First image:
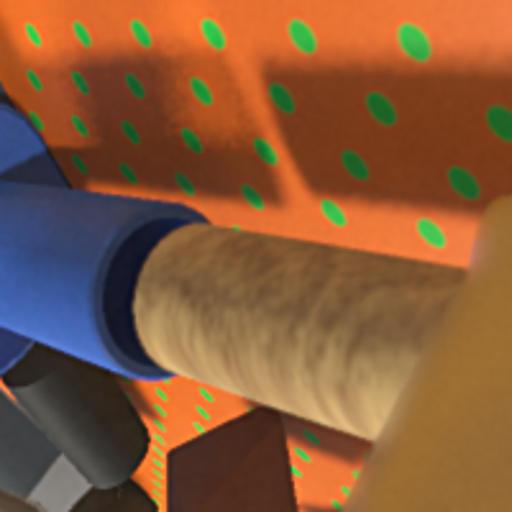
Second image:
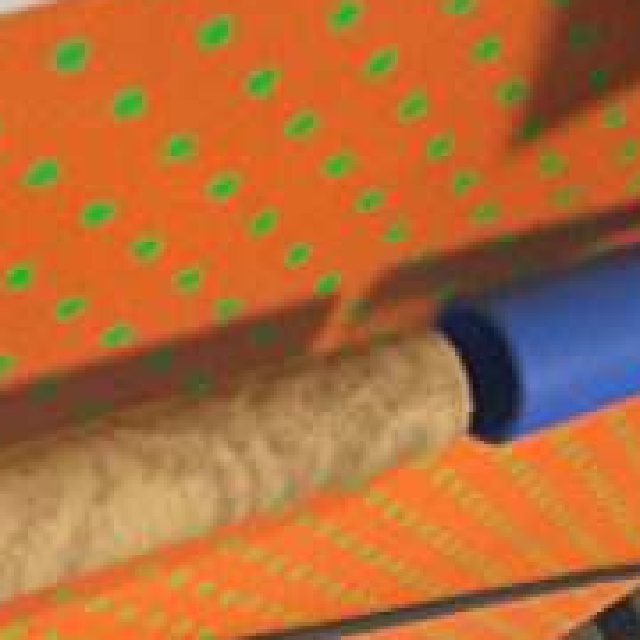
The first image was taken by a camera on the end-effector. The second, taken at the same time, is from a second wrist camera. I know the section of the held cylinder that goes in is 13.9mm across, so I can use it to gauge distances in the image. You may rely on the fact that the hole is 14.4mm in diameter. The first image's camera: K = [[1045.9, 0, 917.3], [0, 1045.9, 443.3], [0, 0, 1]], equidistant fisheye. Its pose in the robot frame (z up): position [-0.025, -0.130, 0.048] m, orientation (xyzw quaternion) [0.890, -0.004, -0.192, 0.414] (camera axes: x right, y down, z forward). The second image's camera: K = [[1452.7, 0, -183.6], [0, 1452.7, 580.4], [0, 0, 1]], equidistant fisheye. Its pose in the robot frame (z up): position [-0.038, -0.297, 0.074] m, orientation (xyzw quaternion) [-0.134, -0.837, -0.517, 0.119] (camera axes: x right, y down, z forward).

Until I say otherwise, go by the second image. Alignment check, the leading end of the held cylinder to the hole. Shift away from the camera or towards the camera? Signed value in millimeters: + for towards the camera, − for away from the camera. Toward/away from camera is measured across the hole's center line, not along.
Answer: 0
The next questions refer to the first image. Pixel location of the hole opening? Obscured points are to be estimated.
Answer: (163, 292)
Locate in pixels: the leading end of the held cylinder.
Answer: (196, 299)
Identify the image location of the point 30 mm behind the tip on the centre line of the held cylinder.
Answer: (408, 353)
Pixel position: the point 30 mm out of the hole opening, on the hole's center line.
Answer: (355, 340)
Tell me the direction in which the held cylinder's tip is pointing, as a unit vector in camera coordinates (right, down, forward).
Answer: [-0.94, -0.22, 0.27]
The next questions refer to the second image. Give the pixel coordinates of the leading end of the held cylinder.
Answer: (430, 385)
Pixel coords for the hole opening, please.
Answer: (474, 371)
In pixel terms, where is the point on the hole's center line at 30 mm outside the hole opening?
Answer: (247, 445)
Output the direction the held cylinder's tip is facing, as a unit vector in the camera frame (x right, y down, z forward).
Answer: [0.94, -0.31, 0.15]
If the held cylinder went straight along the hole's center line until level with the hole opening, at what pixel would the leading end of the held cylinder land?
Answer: (473, 371)
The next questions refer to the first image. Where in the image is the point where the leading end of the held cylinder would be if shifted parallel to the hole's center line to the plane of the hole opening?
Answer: (164, 291)
